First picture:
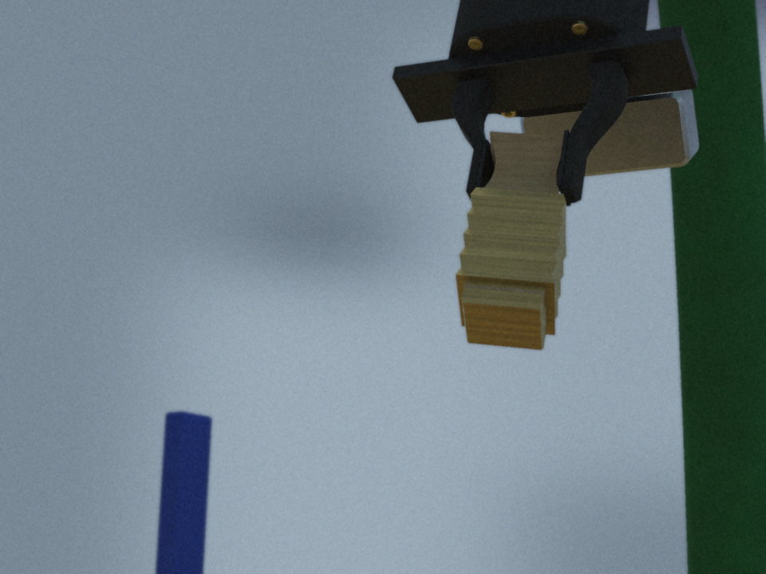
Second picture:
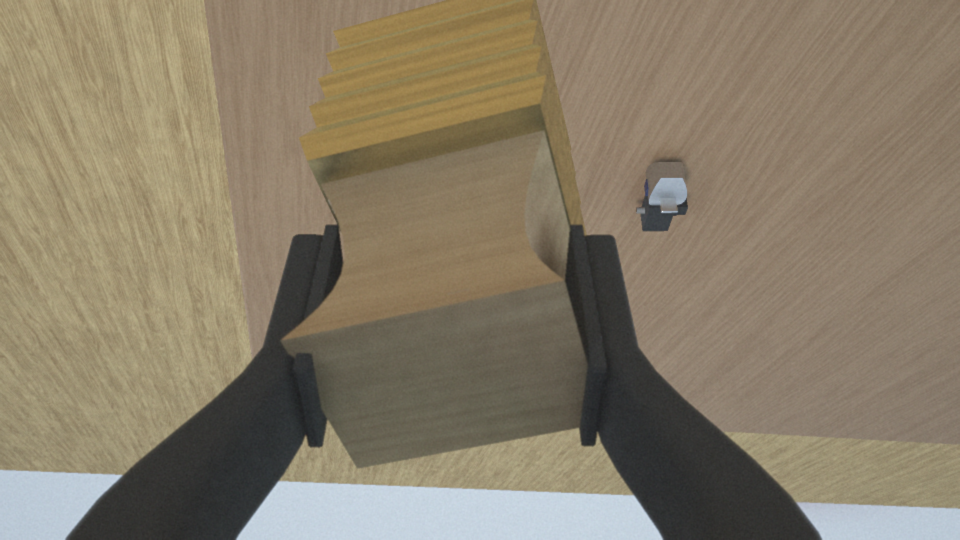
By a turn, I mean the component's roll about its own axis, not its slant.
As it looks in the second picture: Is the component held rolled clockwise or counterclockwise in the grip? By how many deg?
16 degrees counterclockwise
